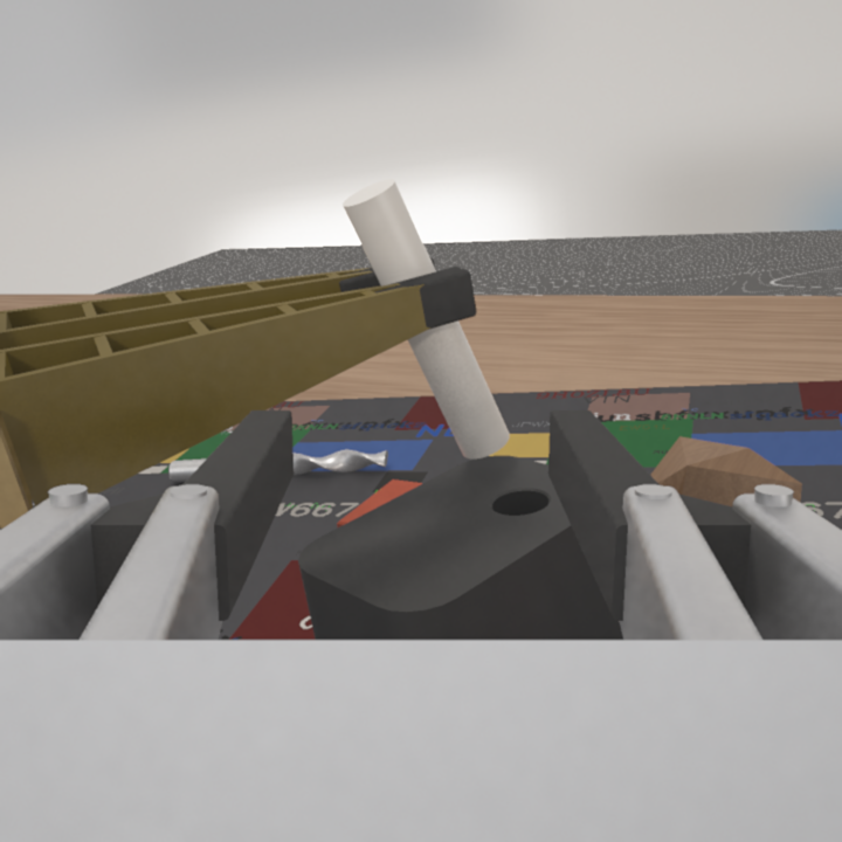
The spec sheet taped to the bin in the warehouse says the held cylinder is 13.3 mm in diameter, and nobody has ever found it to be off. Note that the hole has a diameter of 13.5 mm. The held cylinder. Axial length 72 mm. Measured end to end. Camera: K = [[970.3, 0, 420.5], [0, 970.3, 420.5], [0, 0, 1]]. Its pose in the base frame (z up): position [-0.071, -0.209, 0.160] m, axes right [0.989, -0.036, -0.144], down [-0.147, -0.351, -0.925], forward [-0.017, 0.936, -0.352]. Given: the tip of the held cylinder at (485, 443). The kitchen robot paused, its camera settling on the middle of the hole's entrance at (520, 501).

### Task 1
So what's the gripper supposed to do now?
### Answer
Tilt the held cylinder's top 15.3° to the right and 7.0° away from the viewer, pivoting on its lower end. Move the held cylinder 6.7 mm to the right and 25.8 mm toward the viewer. Then push it straight in.
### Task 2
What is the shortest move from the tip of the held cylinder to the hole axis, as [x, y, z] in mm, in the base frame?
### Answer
[5.1, -26.1, 0.0]
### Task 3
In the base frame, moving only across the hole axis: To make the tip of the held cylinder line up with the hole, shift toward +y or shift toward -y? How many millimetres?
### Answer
-y, 26.1 mm
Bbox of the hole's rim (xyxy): [492, 488, 548, 514]
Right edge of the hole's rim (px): (548, 498)
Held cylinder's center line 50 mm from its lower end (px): (407, 275)
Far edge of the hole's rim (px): (518, 489)
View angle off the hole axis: 63.9°
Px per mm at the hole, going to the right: 4.2
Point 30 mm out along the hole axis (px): (506, 382)
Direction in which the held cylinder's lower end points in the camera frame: [0.40, 0.81, 0.43]
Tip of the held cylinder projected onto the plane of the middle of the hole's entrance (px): (488, 461)
